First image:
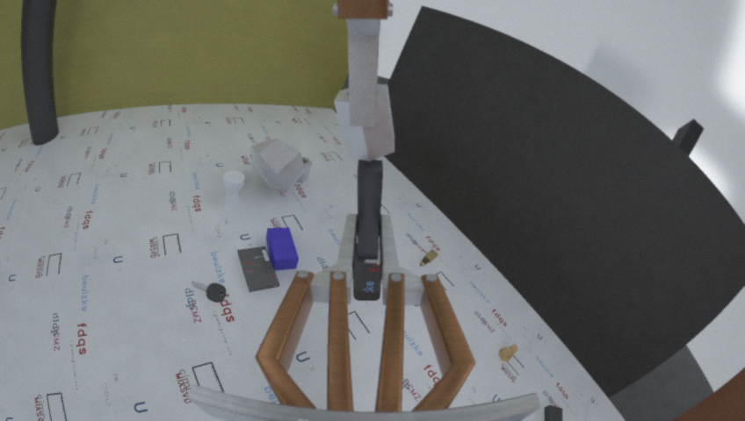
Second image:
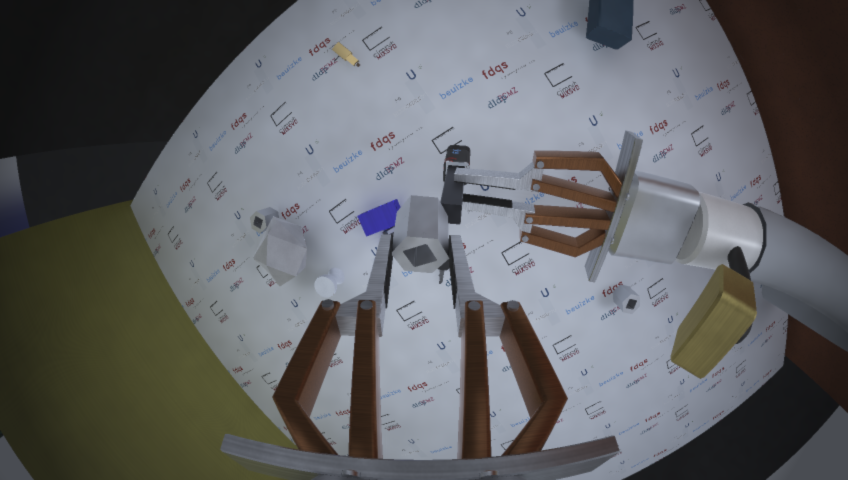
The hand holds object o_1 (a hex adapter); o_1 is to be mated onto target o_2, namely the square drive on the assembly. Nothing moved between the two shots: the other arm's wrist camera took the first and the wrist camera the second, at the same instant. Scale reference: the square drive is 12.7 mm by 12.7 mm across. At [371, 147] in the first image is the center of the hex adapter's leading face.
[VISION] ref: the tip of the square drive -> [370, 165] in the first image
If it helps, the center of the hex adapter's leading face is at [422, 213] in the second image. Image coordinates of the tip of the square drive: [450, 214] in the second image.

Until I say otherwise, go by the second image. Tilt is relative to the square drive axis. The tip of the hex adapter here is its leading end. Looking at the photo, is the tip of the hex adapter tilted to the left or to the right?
To the left.

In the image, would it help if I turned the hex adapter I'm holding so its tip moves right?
Yes

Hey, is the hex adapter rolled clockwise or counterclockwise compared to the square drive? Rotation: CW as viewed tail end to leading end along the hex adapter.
Counterclockwise

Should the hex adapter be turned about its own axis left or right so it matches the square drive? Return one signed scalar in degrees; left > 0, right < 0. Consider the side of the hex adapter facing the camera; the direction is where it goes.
-25

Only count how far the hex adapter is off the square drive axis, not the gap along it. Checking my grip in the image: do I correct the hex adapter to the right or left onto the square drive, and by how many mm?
Right, 15.4 mm

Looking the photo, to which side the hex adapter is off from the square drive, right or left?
Left

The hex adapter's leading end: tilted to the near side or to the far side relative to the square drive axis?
Near side
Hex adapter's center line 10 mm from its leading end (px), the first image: [368, 131]
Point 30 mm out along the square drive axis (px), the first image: [372, 108]
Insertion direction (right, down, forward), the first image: [-0.03, 0.79, 0.61]
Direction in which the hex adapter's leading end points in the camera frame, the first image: [0.15, 0.71, 0.68]
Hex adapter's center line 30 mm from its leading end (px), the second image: [420, 252]
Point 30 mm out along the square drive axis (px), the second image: [445, 243]
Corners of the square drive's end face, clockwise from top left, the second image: [439, 203], [462, 205], [460, 224], [438, 222]
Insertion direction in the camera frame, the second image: [0.14, -0.55, 0.82]
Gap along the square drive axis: 3.1 mm
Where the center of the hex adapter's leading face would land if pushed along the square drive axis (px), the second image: [423, 211]
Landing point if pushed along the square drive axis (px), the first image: [371, 152]

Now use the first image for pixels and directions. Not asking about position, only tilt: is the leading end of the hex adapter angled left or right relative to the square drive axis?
Right

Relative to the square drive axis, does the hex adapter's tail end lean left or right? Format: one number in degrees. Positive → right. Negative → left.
-10
